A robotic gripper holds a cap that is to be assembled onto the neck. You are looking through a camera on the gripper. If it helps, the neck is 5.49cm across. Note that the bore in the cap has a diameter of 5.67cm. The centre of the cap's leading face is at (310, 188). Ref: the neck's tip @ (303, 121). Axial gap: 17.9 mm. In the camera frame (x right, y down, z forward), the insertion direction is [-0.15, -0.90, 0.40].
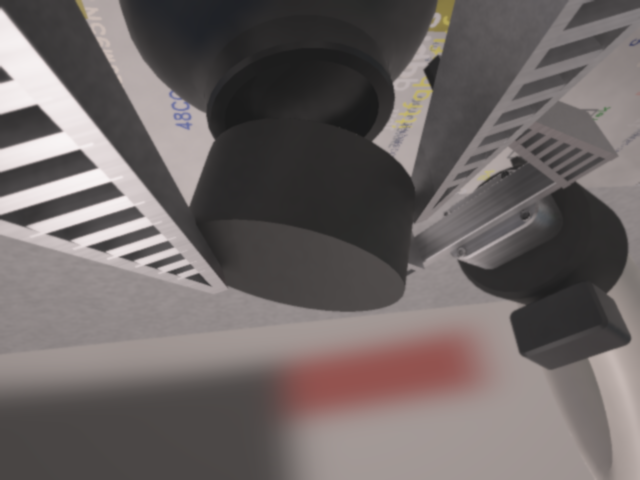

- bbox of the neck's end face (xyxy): [210, 47, 391, 171]
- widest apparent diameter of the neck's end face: 182 px
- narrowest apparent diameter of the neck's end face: 121 px
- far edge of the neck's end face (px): (310, 169)
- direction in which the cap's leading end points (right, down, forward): [0.19, -0.89, 0.41]
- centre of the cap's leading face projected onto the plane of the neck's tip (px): (302, 138)
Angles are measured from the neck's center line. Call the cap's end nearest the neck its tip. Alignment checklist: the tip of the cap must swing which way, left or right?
left
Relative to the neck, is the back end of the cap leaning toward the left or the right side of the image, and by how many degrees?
Toward the left side, 19 degrees
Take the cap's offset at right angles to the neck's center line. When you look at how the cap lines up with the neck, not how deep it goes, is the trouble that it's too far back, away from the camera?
Yes
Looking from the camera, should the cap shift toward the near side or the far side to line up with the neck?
Near side
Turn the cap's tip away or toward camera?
toward
